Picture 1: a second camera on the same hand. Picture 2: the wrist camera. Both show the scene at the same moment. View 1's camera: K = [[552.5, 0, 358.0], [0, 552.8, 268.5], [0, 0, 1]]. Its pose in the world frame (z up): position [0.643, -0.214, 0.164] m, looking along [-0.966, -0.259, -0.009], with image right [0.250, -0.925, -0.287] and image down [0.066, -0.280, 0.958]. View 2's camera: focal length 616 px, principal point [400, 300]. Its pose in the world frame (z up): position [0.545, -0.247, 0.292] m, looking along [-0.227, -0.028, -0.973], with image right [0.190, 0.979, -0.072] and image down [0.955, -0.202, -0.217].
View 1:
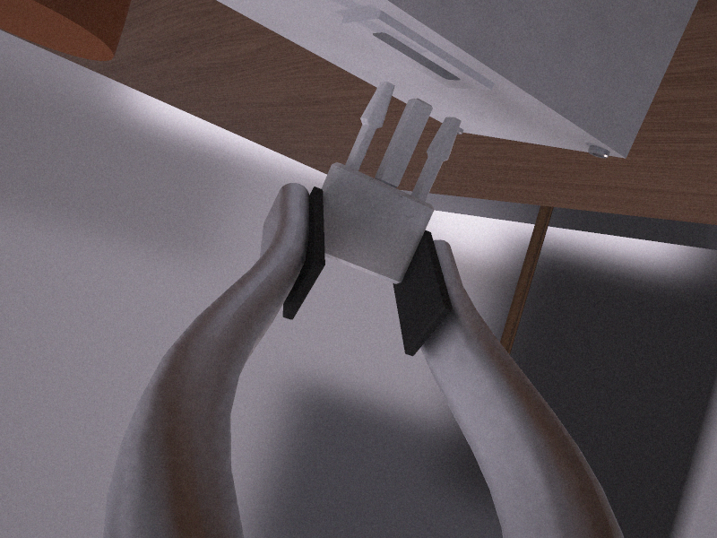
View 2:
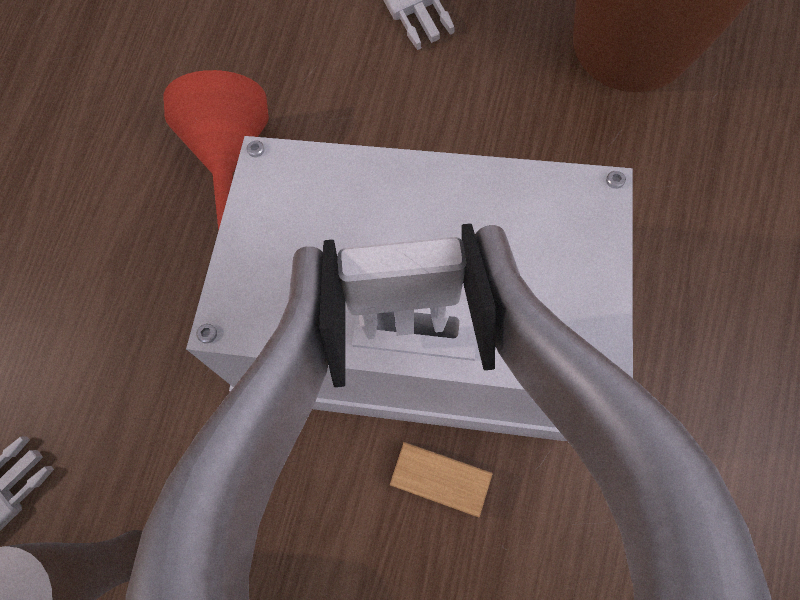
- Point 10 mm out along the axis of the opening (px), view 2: [415, 311]
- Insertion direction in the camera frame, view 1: [0.37, -0.92, -0.13]
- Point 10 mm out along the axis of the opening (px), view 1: [402, 96]
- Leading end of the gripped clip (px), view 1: [421, 102]
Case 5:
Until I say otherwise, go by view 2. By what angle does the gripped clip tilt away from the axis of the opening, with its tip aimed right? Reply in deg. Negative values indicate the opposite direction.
-2
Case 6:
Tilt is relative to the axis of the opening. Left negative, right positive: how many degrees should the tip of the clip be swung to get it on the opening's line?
2°
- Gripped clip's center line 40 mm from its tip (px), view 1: [356, 249]
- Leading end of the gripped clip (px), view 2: [404, 326]
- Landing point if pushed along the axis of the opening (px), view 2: [405, 337]
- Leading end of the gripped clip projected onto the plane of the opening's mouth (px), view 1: [437, 62]
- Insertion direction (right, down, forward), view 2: [0.05, 0.37, 0.93]
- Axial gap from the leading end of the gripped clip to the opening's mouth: 10.1 mm
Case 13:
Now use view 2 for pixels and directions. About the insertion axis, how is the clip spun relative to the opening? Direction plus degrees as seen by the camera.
CCW 14°
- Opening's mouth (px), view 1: [417, 57]
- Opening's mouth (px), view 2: [416, 323]
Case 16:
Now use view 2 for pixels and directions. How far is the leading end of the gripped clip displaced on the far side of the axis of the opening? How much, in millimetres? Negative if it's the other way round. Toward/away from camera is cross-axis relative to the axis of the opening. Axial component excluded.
-4.3
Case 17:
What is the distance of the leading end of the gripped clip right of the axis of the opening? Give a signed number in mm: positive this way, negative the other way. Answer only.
-3.7
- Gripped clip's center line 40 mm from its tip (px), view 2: [401, 265]
